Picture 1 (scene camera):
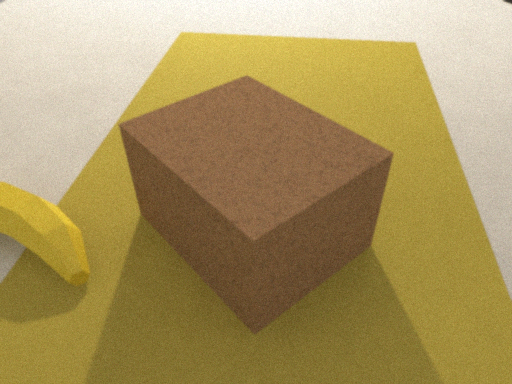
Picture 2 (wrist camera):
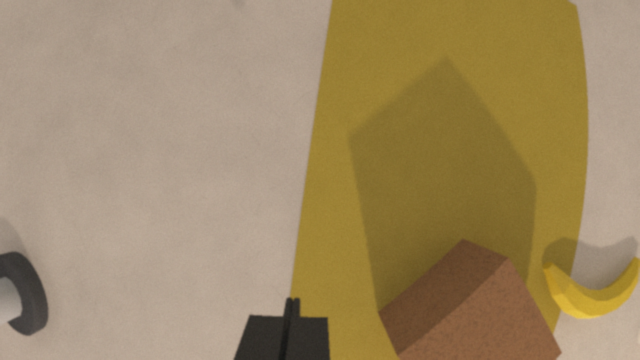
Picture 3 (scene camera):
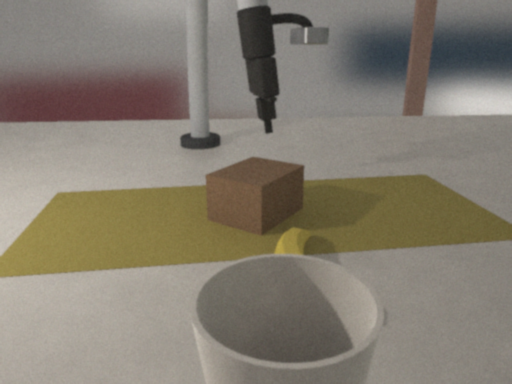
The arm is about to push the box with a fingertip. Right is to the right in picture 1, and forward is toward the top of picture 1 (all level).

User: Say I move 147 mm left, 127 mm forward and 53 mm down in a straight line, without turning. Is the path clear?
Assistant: No
